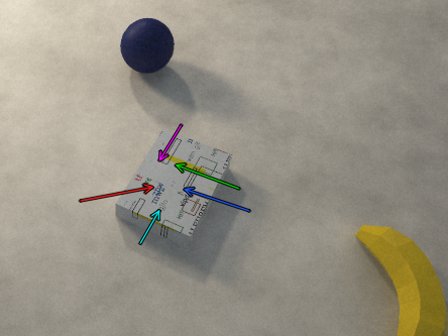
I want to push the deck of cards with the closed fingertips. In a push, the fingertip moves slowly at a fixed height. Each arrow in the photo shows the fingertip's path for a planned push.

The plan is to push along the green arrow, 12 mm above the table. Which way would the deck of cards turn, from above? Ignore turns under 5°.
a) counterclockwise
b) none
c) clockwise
a
